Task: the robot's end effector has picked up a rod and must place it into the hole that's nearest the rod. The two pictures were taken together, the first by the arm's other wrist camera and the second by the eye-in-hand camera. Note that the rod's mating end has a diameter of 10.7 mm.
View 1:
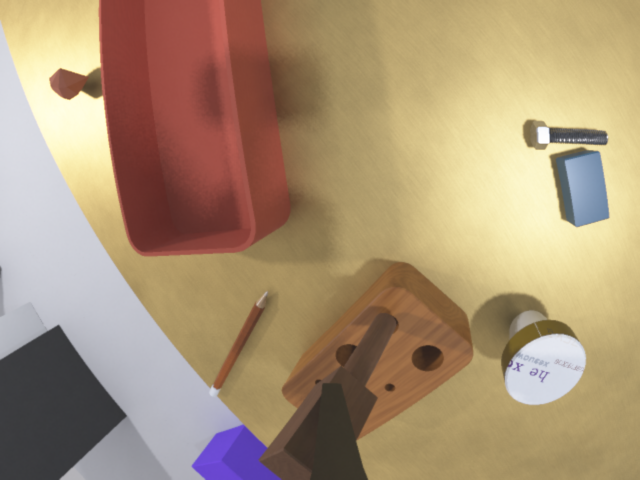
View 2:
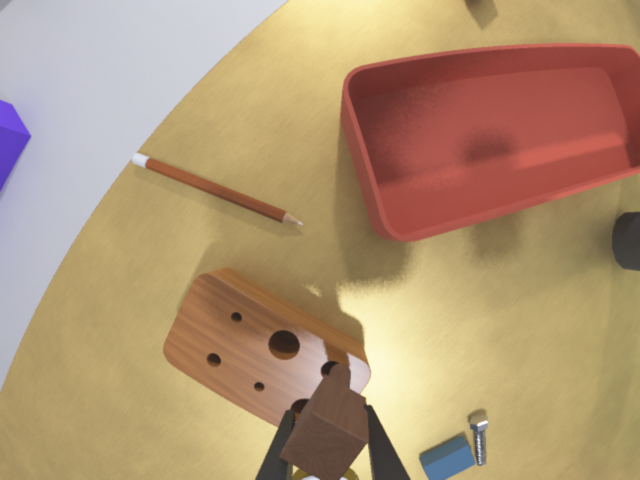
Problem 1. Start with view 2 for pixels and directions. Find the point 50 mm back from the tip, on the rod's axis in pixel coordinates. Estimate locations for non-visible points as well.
(333, 405)
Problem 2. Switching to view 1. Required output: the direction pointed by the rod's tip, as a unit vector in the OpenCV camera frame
[0.44, -0.34, 0.83]
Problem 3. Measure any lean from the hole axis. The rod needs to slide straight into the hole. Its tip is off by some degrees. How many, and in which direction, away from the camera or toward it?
5 degrees, toward the camera.
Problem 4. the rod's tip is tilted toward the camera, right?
yes
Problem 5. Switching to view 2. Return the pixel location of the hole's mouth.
(331, 371)
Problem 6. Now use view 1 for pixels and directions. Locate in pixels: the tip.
(386, 321)
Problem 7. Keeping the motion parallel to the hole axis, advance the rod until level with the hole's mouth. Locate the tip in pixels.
(387, 316)
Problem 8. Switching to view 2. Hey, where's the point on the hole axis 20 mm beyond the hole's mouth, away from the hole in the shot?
(331, 387)
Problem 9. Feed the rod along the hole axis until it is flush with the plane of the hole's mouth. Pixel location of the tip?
(340, 369)
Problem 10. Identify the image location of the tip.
(340, 373)
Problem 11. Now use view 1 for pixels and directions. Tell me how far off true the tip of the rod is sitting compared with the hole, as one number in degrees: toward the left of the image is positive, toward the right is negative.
-8°
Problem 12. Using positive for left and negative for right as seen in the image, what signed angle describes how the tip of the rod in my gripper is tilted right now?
-8°
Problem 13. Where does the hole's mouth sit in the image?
(386, 324)
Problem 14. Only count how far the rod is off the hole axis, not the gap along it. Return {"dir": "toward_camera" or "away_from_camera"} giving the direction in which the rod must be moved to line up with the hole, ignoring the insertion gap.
{"dir": "away_from_camera"}
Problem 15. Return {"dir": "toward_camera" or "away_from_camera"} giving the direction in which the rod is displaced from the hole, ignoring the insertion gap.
{"dir": "toward_camera"}
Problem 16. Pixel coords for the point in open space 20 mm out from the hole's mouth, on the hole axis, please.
(380, 347)
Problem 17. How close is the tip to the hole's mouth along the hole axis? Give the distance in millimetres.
4.3 mm
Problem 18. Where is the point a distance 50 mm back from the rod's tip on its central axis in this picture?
(344, 393)
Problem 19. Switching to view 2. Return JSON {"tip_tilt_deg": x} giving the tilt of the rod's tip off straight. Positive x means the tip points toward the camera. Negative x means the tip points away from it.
{"tip_tilt_deg": -9}
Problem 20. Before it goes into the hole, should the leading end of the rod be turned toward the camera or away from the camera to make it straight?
toward
